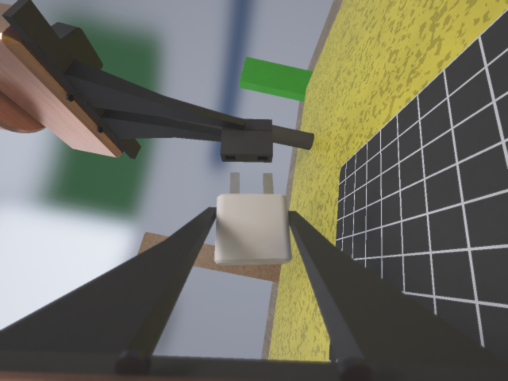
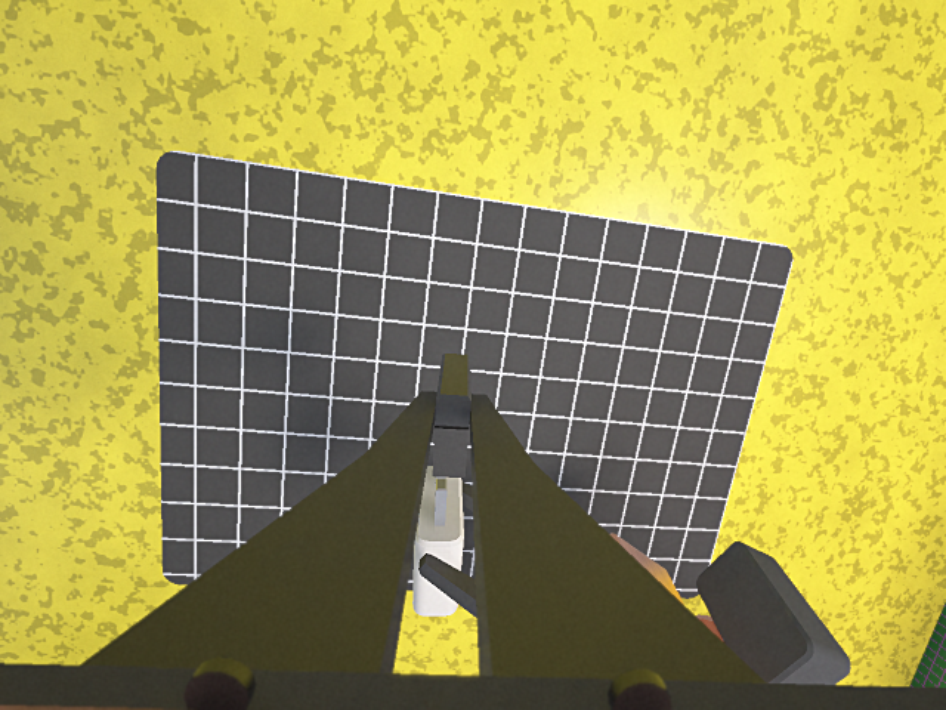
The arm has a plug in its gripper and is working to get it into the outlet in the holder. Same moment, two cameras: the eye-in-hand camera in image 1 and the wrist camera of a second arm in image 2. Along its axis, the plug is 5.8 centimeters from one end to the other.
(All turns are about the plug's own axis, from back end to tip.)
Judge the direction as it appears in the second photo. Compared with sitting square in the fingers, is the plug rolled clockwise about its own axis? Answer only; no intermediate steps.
No
